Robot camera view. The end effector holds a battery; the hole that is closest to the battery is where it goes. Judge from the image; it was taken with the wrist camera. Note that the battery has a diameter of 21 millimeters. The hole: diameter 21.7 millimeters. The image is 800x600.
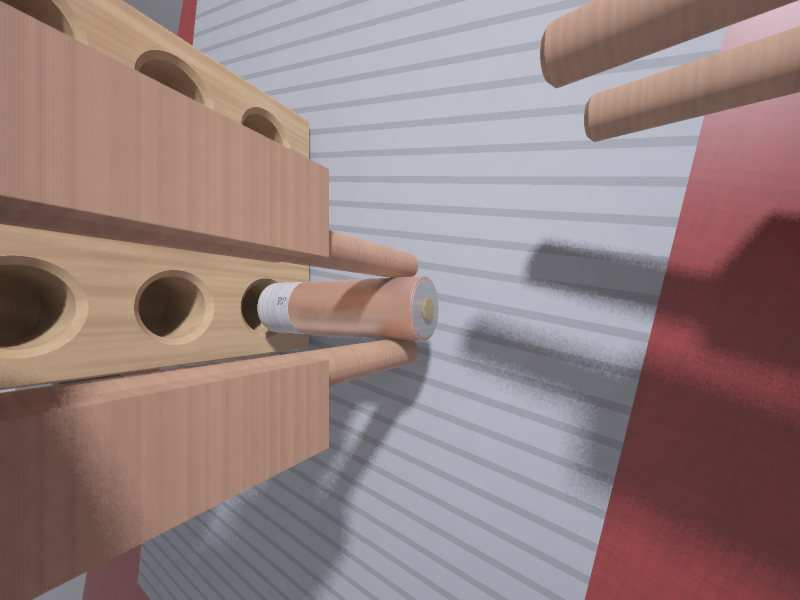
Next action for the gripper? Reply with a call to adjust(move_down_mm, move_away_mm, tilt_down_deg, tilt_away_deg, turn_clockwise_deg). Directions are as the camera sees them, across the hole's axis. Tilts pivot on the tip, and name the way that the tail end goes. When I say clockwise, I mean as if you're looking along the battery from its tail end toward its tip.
adjust(0.0, -0.1, 0, 0, 0)

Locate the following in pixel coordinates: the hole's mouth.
(267, 307)

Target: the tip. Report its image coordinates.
(278, 307)

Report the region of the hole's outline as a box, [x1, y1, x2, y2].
[245, 282, 286, 332]

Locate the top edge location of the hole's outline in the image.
(267, 282)

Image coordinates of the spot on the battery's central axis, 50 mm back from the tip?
(375, 308)

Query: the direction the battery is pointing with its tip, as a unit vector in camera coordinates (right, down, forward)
[-0.86, -0.01, 0.51]

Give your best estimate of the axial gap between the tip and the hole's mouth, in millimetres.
6.8 mm

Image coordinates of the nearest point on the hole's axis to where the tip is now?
(277, 307)

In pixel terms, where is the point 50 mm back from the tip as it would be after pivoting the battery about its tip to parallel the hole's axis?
(375, 307)

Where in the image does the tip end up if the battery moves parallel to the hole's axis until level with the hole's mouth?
(267, 307)
